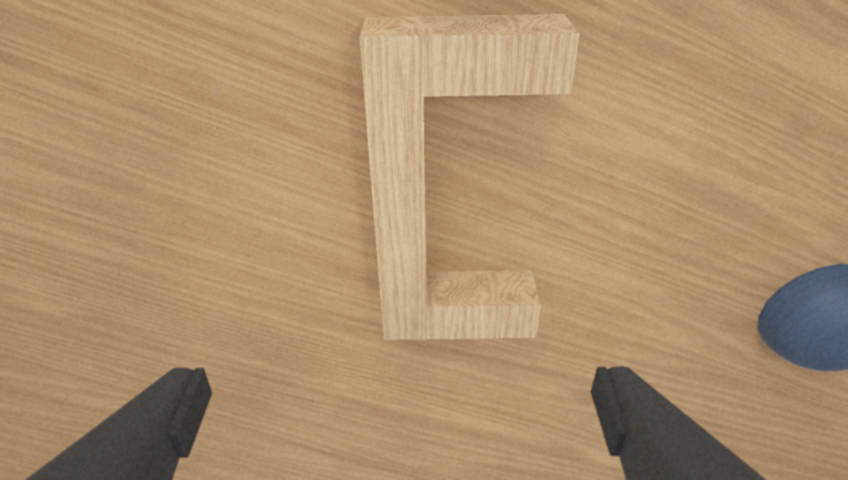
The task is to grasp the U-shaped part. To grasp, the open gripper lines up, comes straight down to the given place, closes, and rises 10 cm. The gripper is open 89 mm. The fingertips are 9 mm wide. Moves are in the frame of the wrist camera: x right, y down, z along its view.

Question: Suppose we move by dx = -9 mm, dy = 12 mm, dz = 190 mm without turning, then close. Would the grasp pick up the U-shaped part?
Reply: No.

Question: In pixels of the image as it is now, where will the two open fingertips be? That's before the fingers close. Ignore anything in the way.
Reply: [321, 318] and [477, 318]

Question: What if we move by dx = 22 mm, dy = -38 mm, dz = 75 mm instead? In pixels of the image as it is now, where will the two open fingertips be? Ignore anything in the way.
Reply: [348, 224] and [590, 224]

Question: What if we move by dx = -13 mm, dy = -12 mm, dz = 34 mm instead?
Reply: [208, 308] and [512, 308]
